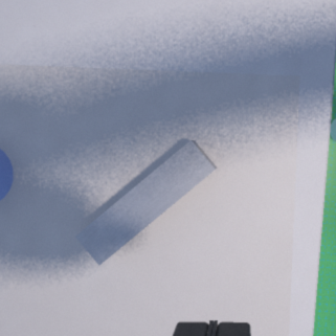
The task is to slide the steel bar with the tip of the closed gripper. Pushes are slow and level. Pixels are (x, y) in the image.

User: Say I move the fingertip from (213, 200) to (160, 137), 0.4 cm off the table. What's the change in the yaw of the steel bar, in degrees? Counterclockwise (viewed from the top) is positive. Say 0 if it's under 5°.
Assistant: 48
